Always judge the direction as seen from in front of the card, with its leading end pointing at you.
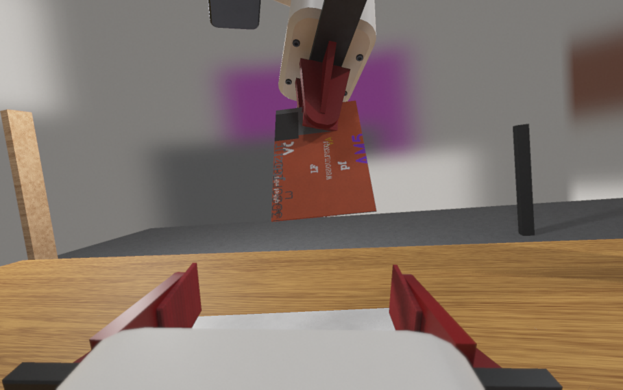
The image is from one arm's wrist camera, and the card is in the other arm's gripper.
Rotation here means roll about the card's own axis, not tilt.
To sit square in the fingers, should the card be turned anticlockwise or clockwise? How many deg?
19 deg clockwise
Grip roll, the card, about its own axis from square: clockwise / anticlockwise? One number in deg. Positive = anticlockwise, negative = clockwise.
19
